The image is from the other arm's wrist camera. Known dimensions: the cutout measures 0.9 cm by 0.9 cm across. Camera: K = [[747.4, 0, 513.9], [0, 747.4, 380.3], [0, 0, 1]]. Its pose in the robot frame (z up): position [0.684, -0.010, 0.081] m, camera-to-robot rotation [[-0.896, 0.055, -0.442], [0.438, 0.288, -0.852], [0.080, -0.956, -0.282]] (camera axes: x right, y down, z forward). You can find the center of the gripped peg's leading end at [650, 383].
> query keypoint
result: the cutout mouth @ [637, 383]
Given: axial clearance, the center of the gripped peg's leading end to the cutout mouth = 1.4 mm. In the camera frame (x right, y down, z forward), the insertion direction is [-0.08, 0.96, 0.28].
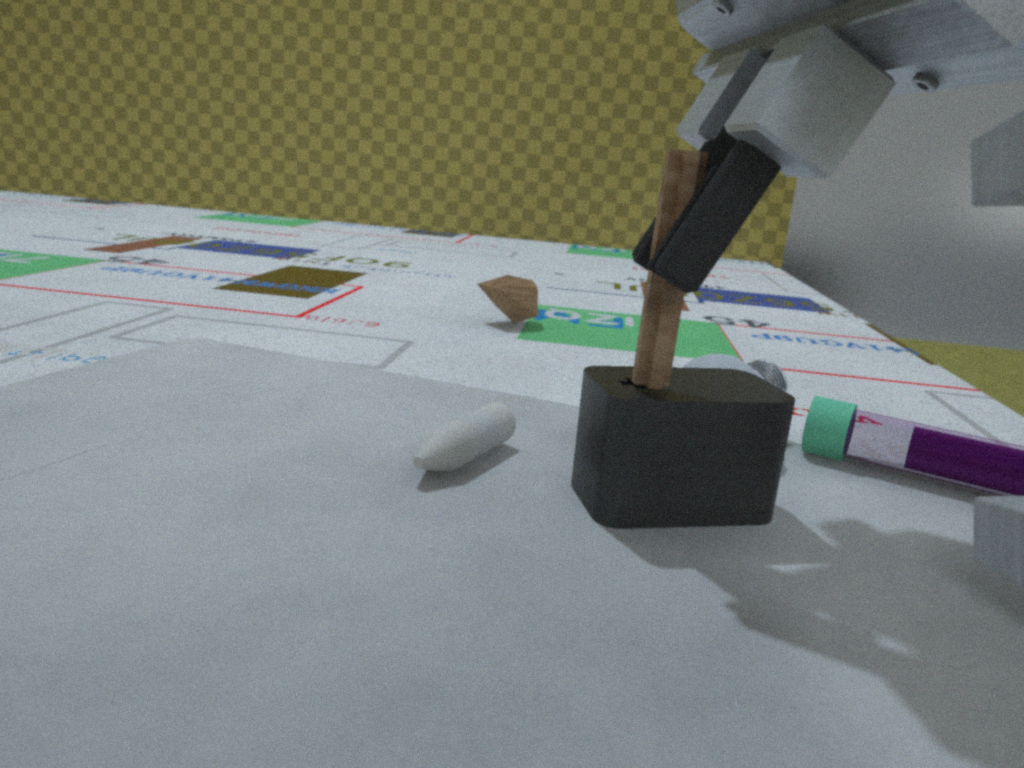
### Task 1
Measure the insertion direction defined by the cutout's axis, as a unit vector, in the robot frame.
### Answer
[0.00, 0.00, -1.00]

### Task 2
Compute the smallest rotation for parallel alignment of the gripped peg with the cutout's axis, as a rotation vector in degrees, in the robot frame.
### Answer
[2, 0, 0]
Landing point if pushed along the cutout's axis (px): [649, 388]
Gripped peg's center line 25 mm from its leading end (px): [666, 278]
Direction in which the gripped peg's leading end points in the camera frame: [-0.09, 0.94, 0.31]

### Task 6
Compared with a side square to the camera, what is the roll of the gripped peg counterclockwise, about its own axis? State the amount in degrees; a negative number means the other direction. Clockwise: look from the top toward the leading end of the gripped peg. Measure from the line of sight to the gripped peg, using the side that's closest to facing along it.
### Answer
+18

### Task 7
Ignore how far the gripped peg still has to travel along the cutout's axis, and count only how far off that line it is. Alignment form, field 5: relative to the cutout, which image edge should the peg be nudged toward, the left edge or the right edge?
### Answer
Left edge

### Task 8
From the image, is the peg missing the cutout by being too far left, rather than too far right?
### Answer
No
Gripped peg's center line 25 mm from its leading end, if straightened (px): [664, 277]

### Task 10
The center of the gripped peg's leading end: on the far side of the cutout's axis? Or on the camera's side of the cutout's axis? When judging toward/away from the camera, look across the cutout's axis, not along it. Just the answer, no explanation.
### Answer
Camera's side

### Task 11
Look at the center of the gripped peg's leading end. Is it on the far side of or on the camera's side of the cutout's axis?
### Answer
Camera's side

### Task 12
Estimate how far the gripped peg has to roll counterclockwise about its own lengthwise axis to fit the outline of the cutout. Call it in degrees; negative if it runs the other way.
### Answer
+6

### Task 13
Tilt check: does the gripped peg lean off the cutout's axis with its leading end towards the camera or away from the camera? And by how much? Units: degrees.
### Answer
2° away

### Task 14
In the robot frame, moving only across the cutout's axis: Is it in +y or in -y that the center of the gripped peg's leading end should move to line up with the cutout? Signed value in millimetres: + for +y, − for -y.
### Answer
-5
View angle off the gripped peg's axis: 73°
